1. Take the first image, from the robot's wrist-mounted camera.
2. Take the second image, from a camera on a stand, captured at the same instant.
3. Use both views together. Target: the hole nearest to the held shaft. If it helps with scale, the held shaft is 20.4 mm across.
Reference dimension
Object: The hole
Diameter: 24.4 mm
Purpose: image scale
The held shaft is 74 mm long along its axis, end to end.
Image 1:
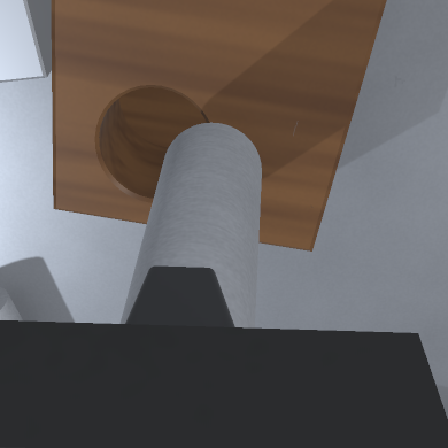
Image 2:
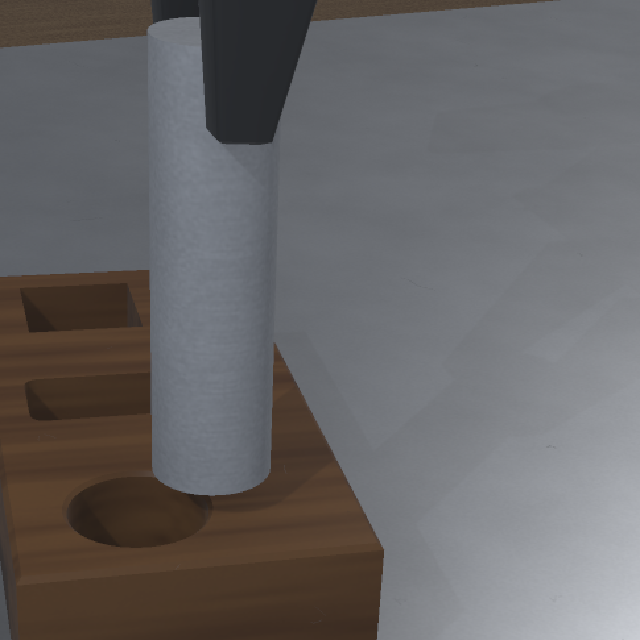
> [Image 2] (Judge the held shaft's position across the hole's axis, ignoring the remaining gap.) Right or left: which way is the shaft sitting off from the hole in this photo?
right
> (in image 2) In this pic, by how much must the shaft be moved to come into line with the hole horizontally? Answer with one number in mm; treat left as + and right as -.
+12.6 mm
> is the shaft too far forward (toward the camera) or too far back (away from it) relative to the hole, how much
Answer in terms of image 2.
too far back, 2.3 mm
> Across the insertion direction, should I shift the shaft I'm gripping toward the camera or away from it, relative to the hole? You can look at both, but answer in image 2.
I should shift it toward the camera.
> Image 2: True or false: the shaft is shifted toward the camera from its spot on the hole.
False
